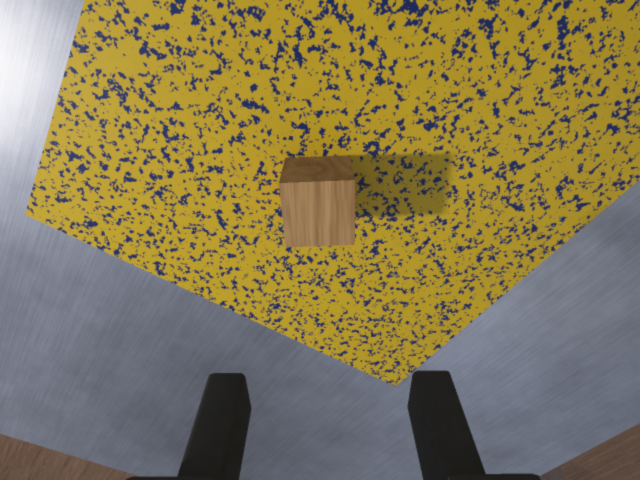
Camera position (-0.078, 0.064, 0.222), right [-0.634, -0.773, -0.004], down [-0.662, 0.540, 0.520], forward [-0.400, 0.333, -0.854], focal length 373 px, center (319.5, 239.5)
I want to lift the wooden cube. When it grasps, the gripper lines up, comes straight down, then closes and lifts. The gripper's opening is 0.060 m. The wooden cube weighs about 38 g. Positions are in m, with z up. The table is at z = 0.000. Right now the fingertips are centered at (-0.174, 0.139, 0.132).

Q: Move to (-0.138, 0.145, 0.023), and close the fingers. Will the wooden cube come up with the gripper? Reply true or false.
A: false

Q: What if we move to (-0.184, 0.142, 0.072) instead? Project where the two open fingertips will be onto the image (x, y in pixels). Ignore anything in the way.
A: (276, 305) and (391, 303)

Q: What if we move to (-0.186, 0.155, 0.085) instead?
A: (259, 335) and (376, 334)

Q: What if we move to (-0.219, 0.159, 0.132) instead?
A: (287, 461) and (424, 460)

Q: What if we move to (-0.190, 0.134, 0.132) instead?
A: (286, 407) and (441, 406)

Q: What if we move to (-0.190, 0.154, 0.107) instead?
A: (259, 376) and (389, 374)

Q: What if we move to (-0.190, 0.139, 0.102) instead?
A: (285, 353) and (415, 351)

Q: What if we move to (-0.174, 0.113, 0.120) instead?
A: (301, 337) and (460, 335)

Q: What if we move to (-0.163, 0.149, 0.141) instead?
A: (203, 409) and (373, 407)
